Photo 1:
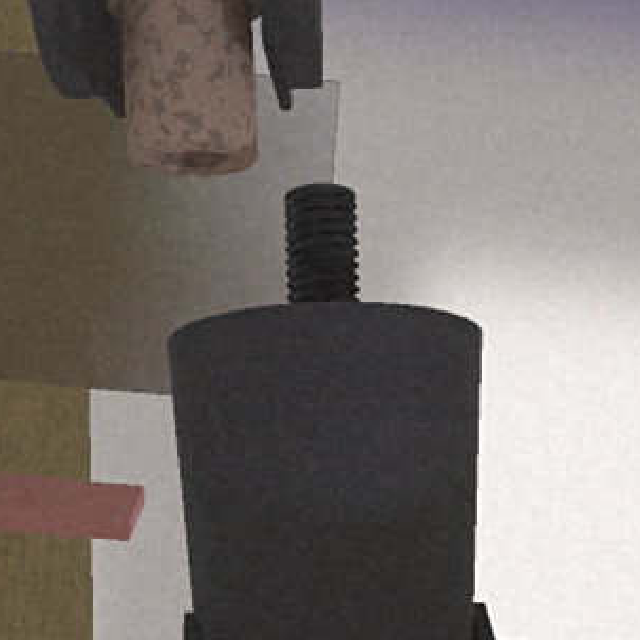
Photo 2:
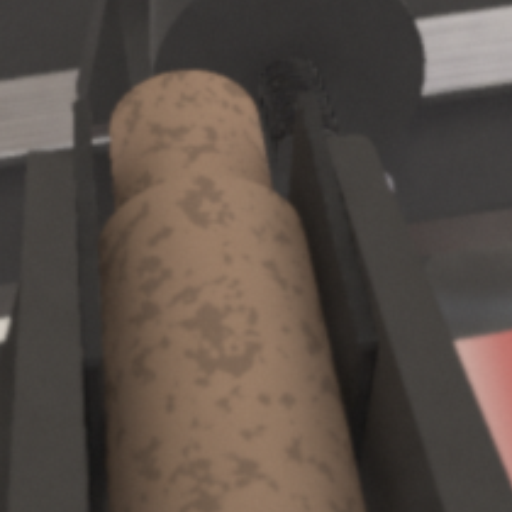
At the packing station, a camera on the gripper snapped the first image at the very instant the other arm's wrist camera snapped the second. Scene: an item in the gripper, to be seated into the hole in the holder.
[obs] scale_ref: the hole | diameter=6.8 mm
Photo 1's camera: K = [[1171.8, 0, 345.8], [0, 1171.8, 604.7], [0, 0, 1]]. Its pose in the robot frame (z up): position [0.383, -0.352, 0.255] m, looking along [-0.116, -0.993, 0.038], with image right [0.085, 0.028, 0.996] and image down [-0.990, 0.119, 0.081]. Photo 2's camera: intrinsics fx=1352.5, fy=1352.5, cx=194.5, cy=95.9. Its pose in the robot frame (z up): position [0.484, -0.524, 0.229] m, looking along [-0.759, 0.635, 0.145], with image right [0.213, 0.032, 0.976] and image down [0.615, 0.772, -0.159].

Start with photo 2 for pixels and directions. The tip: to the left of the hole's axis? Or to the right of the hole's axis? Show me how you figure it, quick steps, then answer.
Tip at (311, 157), hole at (184, 125)
Gap along the axis ≈ 5.0 mm
Pushed straight in, it lands at (321, 199)
Its miss has a component of 120.8 px to the right
Scale that way ≈ 12.85 px/mm
Offset = 120.8 / 12.85 = 9.4 mm
So: right
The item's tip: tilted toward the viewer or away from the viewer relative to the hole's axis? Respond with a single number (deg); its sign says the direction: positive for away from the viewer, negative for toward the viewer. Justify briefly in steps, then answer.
Tip at (311, 157)
20 mm back along its center line: (276, 38)
If it were straight, that would be at (277, 16)
The difference has a component of 19.6 px away from the viewer
At about 8.38 px/mm, that's 19.6 / 8.38 = 2.3 mm
Its tail end leans asin(2.3 / 20) = 7° that way, so its tip points toward the viewer
So: -7
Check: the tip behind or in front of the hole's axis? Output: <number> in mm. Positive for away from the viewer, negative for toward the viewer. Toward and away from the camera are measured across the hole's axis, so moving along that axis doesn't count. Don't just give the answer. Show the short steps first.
Photo 2: tip at (311, 157), hole at (184, 125)
Photo 1: tip at (320, 195), hole at (194, 162)
Let g be the gap along the axis, d the offset away from photo 2's camera, and s the offset to the right in photo 2
s ≈ 9.4 mm
In photo 2 it looks -4.0 mm out along the axis: 0.65 g - 0.76 d + 0.05 s = -4.0
In photo 1 it looks 2.5 mm out along the axis: 0.97 g - 0.24 d + 0.01 s = 2.5
Solving: g = 5.0 mm, d = 10.2 mm
So: 10.2
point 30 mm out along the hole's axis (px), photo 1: (211, 508)
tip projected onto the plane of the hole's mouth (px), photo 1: (317, 129)
